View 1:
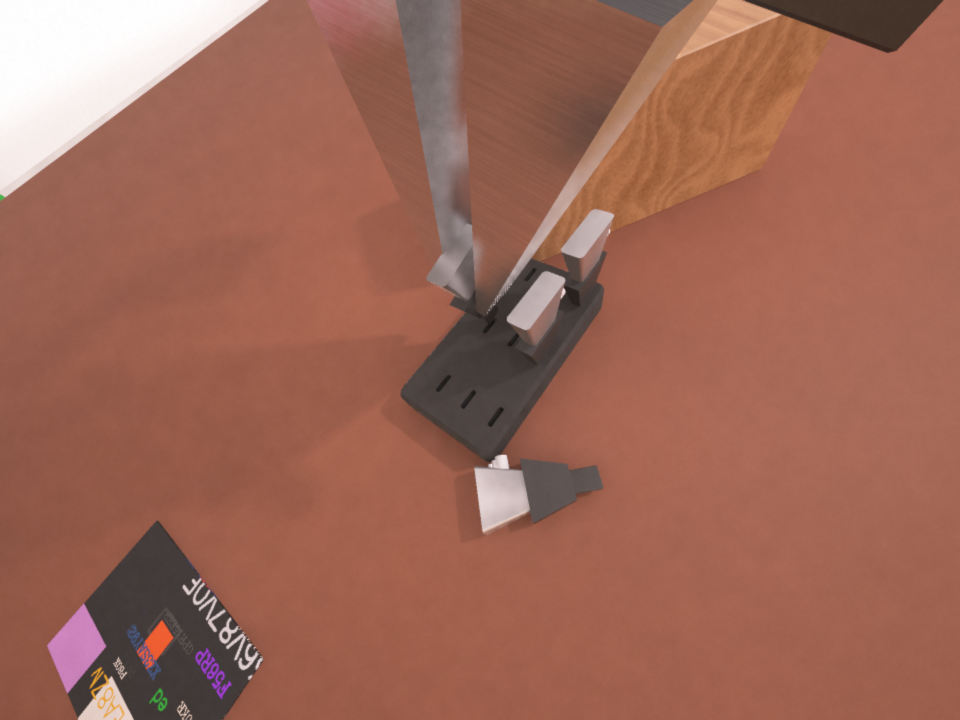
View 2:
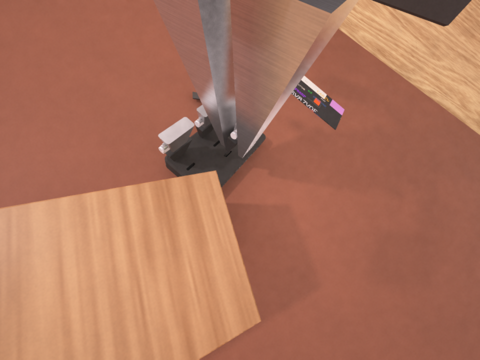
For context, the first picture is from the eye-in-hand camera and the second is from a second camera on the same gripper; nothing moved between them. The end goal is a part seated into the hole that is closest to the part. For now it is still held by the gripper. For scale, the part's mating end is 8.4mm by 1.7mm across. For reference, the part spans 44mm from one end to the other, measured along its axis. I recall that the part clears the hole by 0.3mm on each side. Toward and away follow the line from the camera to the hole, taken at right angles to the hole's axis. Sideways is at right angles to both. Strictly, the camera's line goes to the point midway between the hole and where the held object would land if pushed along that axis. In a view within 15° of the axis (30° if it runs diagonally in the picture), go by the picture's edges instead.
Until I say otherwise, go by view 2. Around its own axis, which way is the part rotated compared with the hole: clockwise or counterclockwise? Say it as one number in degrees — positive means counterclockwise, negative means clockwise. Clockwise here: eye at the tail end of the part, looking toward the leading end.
2
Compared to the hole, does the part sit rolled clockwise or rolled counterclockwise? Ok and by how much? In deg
counterclockwise, 2 degrees
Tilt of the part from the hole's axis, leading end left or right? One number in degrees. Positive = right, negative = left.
-3
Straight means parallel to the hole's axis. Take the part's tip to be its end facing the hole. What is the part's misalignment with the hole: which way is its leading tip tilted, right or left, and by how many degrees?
Left, 3 degrees
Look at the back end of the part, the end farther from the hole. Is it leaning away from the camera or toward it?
Away
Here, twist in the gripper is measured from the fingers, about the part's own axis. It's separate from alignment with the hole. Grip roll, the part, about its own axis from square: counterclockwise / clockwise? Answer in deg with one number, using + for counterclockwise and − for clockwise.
6
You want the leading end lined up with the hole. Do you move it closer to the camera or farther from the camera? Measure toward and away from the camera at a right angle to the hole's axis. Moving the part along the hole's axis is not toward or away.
farther
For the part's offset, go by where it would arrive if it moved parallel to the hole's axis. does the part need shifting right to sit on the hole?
yes
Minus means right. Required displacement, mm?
-1 mm
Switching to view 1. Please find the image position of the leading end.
(493, 316)
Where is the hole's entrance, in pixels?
(489, 325)
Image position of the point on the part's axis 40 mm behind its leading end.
(458, 261)
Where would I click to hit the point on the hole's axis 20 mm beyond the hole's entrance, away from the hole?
(480, 296)
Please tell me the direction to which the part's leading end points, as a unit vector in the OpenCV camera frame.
[0.31, 0.32, 0.89]
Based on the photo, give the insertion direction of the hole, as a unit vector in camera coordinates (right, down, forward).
[0.20, 0.46, 0.86]
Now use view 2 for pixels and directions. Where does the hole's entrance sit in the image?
(228, 153)
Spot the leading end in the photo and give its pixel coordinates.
(226, 154)
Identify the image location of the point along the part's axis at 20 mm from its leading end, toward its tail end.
(235, 139)
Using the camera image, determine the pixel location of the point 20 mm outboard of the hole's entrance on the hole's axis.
(234, 141)
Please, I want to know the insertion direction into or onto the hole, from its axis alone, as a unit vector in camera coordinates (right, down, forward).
[-0.33, 0.33, 0.89]
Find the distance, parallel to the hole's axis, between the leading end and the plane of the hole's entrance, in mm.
3 mm
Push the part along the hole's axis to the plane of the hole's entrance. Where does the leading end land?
(225, 155)
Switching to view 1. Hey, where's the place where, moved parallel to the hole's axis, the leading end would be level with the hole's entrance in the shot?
(494, 320)
